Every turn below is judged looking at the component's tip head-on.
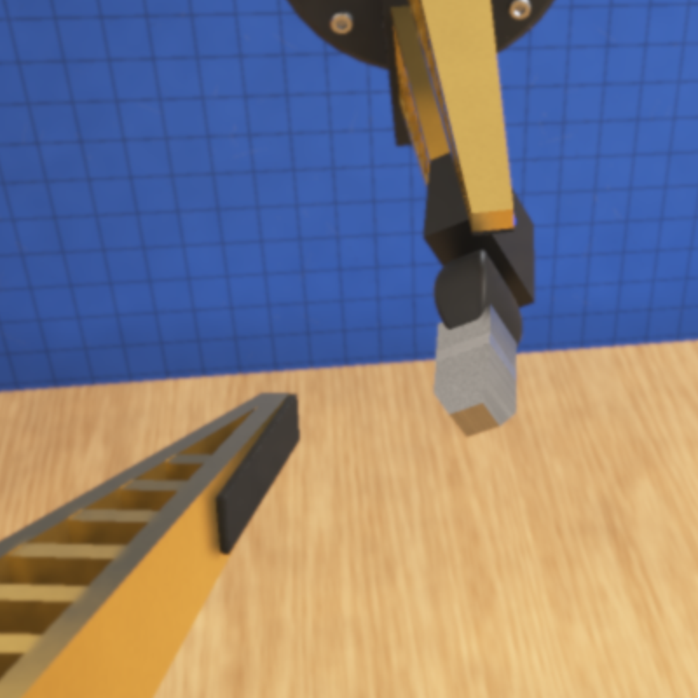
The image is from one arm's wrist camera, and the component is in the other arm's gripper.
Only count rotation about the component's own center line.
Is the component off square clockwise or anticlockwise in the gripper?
Anticlockwise
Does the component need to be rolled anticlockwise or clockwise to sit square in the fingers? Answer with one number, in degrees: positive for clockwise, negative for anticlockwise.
26
